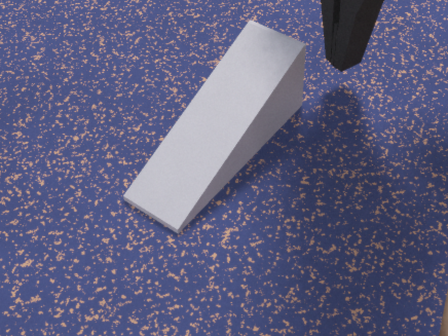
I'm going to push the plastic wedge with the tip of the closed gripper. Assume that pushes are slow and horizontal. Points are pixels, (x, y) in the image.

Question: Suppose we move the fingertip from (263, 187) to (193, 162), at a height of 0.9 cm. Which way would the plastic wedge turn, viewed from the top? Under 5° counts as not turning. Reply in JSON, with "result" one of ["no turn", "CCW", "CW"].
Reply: {"result": "CW"}
